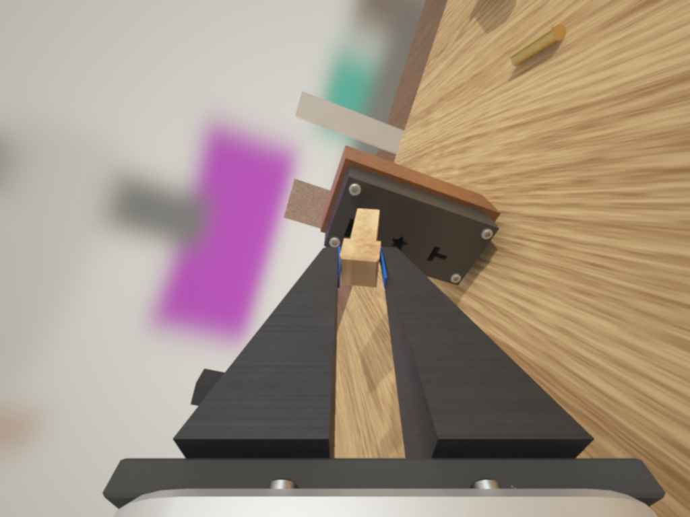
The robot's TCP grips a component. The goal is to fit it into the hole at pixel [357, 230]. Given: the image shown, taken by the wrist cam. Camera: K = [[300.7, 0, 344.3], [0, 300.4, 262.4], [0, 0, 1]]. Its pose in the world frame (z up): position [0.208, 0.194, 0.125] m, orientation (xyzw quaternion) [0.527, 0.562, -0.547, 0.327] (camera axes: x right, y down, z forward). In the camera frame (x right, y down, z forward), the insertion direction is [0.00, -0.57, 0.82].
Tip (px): x=368, y=218
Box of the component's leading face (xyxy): [357, 208, 379, 228]
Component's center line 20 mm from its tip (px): x=364, y=240
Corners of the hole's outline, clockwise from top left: x=350, y=218, x=370, y=224, x=363, y=242, x=343, y=236
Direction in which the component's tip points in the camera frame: [0.15, -0.62, 0.77]
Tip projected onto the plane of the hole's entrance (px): x=366, y=205
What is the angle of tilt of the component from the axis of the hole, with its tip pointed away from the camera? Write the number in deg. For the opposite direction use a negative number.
-3
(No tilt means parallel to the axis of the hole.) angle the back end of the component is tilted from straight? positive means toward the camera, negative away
-3°
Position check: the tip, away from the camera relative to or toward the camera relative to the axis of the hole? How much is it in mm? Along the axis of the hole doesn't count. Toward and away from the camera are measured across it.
15.1 mm toward
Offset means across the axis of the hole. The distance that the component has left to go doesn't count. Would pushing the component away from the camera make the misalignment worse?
No
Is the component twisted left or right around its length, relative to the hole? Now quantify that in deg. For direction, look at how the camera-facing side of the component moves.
19 degrees left
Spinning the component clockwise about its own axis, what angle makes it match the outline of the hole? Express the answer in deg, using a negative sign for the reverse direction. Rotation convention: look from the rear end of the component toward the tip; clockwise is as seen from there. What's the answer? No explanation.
19
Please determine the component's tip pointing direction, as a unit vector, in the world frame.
[-0.78, -0.61, -0.12]
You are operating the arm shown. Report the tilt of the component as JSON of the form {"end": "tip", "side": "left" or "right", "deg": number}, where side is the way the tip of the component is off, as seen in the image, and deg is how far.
{"end": "tip", "side": "right", "deg": 9}
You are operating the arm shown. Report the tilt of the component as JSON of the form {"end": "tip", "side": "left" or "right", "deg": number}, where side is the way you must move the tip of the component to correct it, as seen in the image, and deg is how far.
{"end": "tip", "side": "left", "deg": 9}
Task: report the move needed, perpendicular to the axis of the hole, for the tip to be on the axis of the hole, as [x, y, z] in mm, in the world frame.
[11.6, -11.8, -0.6]
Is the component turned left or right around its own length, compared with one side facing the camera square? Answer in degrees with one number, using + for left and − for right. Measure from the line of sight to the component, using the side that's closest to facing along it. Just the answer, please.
6
